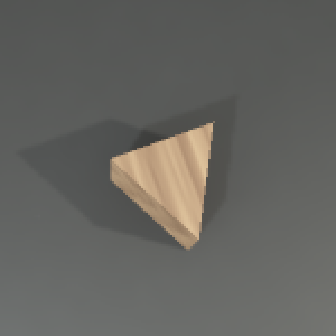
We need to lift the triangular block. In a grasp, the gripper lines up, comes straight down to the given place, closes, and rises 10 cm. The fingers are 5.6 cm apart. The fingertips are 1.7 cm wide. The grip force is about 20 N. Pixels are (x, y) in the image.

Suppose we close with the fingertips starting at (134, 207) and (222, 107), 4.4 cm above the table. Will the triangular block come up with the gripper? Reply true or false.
false
